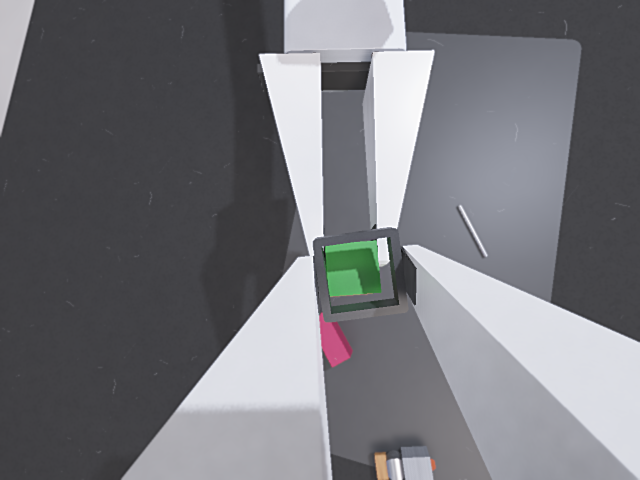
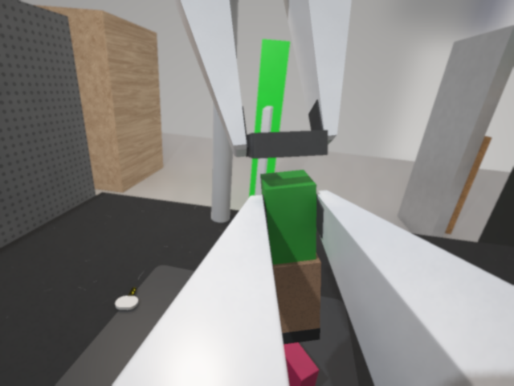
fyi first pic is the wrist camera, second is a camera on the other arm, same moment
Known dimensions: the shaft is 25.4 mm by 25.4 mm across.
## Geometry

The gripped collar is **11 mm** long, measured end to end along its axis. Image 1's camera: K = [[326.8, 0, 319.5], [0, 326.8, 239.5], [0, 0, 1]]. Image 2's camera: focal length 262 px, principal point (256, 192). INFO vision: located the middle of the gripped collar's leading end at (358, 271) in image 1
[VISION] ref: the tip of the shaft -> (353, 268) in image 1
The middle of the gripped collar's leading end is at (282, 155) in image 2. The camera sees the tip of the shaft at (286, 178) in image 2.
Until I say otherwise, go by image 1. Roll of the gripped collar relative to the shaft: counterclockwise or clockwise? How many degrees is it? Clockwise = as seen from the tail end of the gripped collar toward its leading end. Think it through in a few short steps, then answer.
Across its leading end, its midline runs from (319, 276) to (398, 265)
Matched to the shaft, that would run from (318, 273) to (398, 268)
So it's rolled about 4° counterclockwise
Answer: 4° counterclockwise
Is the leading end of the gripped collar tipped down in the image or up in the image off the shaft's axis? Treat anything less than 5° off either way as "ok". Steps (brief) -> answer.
Leading end at (358, 271)
10 mm back along its center line: (360, 275)
If it were straight, that would be at (360, 270)
The difference has a component of 5.0 px down in the image
At about 2.4 px/mm, that's 5.0 / 2.4 = 2.1 mm
Its tail end leans asin(2.1 / 10) = 12° that way, so its leading end points up in the image
Answer: Up
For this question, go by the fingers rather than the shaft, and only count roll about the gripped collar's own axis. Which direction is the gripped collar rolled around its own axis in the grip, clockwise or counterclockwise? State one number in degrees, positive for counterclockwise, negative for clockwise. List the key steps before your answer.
Across its leading end, its midline runs from (319, 276) to (398, 265)
Square in the fingers, that would run from (318, 275) to (398, 267)
So it's rolled about 2° counterclockwise
Answer: 2
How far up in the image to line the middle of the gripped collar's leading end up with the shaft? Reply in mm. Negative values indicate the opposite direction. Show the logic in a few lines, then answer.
Leading end at (358, 271), shaft at (353, 268)
Gap along the axis ≈ 12.2 mm
Pushed straight on, it lands at (355, 272)
Its miss has a component of 4.0 px down in the image
Scale that way ≈ 2.06 px/mm
Offset = 4.0 / 2.06 = 1.9 mm
Answer: 1.9
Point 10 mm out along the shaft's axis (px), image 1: (355, 267)
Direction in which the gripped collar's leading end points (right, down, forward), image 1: [0.04, -0.08, 1.00]
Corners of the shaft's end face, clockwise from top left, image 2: (260, 173), (303, 169), (316, 184), (265, 189)
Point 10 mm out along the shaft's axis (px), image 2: (285, 160)
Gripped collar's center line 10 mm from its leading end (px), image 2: (281, 136)
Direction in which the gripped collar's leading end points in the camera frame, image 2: [0.04, 0.98, 0.18]
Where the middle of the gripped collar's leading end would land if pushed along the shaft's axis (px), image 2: (283, 177)
